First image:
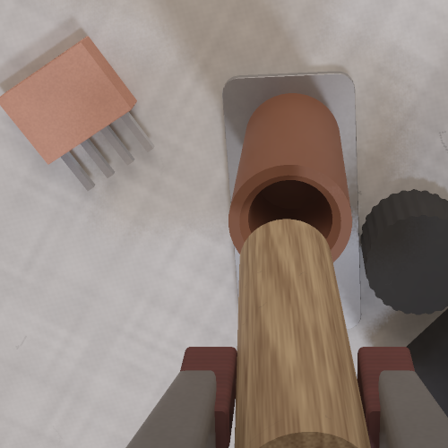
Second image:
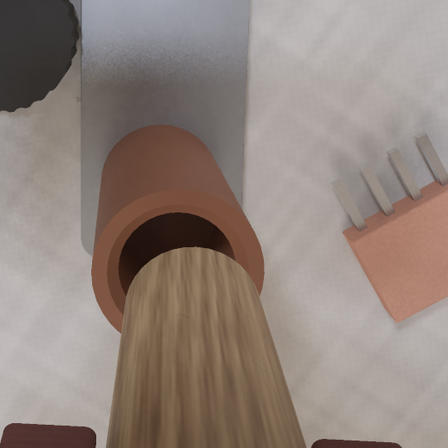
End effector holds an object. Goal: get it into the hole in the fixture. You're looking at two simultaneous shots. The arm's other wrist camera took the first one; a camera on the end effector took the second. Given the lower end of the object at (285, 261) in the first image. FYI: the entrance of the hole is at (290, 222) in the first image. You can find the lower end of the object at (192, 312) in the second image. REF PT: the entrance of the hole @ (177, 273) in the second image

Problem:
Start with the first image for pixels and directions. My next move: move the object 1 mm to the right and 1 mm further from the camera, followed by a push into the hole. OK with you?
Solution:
Not yet. That move goes the wrong way. Swing the object's tail end 3° to the left, pivoting on its tip. Shift the object 1 mm to the right and 1 mm nearer to the camera. Then push it straight in.
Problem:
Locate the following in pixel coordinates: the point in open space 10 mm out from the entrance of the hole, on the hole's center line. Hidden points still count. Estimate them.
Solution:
(289, 241)
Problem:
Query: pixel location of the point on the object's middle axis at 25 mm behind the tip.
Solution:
(291, 323)
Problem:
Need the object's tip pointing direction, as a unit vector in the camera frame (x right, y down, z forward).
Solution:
[-0.06, -0.29, 0.96]
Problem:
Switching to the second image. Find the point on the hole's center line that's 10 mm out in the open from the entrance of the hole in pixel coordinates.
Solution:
(182, 296)
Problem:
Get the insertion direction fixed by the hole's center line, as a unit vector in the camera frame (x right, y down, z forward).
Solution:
[-0.01, -0.18, 0.98]
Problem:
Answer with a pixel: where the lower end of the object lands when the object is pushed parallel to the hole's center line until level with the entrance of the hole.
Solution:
(182, 268)
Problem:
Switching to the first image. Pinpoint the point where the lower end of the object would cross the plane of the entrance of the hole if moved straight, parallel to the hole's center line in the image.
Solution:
(286, 226)
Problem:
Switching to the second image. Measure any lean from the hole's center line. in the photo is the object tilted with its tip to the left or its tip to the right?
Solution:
right
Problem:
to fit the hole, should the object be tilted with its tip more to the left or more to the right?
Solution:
left
